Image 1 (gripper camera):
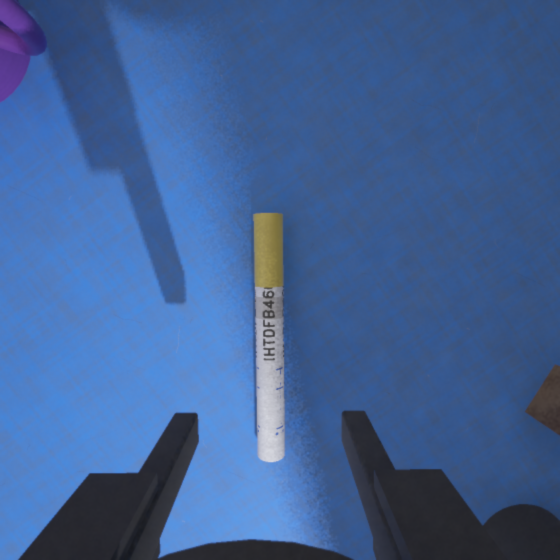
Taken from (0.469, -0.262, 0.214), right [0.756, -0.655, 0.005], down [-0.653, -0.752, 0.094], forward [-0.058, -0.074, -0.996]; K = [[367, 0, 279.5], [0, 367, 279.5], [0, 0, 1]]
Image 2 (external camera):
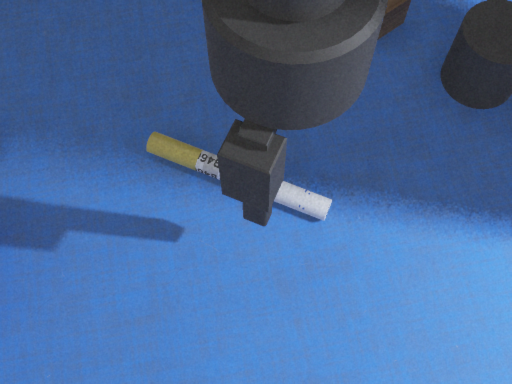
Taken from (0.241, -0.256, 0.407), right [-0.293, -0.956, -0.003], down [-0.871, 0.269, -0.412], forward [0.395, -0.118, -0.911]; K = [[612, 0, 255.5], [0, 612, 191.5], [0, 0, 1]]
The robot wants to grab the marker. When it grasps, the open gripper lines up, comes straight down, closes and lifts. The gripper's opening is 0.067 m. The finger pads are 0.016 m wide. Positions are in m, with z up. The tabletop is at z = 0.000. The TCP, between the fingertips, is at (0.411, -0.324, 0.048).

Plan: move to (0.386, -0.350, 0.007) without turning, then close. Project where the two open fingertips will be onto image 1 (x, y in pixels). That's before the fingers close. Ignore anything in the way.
(212, 450) and (325, 449)

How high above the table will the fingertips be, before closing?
0.007 m

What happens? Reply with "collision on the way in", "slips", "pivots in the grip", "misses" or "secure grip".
secure grip

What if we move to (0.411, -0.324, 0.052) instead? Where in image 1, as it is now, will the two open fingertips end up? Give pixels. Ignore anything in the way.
(197, 431) and (342, 429)

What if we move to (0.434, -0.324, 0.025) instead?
(240, 378) and (366, 377)

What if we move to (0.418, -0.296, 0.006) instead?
(192, 349) and (307, 348)
